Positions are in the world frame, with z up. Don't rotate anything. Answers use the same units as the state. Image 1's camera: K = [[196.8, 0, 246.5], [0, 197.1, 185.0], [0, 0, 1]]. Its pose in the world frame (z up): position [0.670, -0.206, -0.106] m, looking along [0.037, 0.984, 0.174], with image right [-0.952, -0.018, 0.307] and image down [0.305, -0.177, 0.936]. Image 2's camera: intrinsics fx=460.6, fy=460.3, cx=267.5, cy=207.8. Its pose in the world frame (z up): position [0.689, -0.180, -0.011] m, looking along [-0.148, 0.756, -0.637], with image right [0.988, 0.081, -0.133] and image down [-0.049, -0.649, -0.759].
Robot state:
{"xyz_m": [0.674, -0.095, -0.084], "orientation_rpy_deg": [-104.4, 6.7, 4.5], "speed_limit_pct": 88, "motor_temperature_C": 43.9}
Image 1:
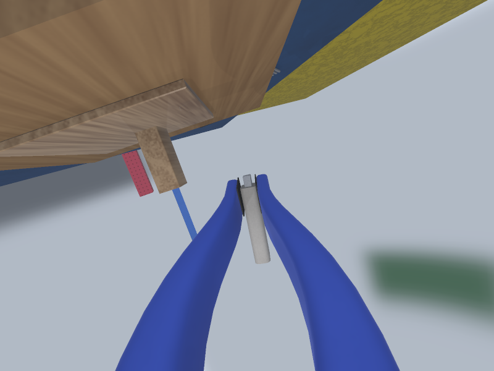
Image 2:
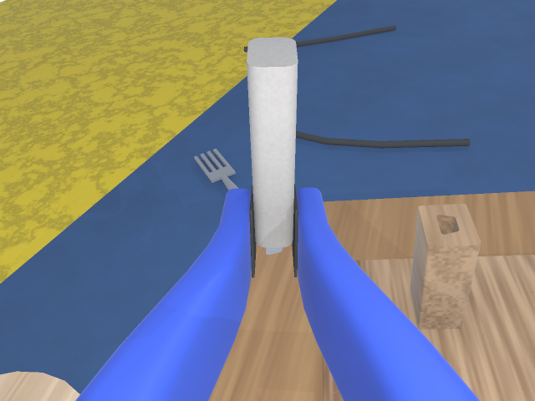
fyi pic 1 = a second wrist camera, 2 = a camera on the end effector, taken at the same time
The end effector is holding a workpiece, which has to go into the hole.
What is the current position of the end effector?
[0.674, -0.095, -0.084]
